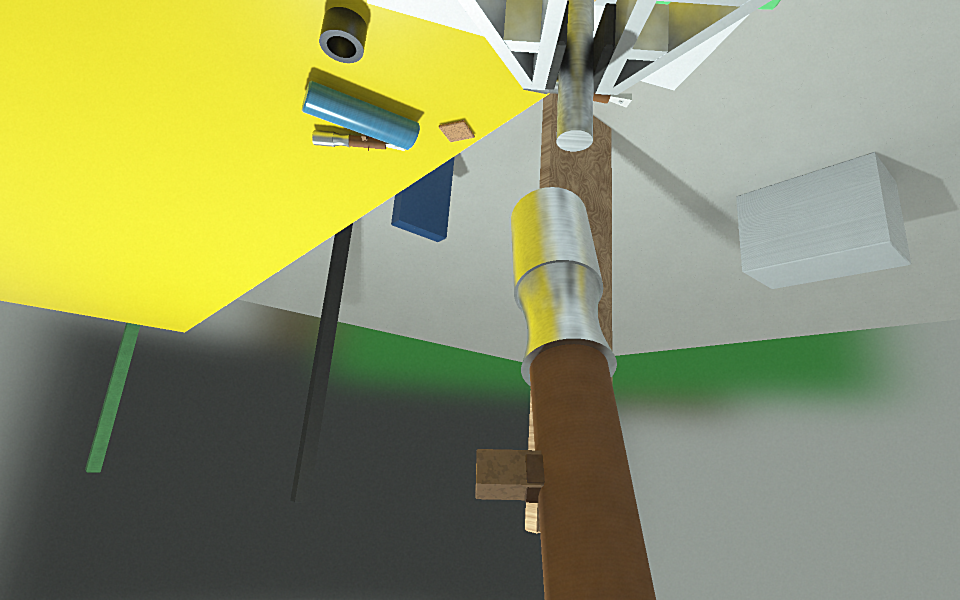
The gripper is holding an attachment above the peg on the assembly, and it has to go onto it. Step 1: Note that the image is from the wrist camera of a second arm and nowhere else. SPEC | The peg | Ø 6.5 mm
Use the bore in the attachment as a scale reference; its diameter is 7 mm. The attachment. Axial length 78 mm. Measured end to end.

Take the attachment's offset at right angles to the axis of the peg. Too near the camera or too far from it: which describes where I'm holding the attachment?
Too near the camera.

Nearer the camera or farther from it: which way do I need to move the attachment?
Farther from it.

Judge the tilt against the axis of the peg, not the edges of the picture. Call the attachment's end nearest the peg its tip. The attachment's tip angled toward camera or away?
away

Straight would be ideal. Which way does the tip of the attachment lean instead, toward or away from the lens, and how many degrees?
Away from the lens, 27°

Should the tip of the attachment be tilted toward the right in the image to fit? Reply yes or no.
yes

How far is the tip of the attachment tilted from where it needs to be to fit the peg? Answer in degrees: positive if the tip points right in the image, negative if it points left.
-6°

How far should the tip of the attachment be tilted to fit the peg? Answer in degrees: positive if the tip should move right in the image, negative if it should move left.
+6°

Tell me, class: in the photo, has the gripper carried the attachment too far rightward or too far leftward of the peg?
It has carried it too far leftward.

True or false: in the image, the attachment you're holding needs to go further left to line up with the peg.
False
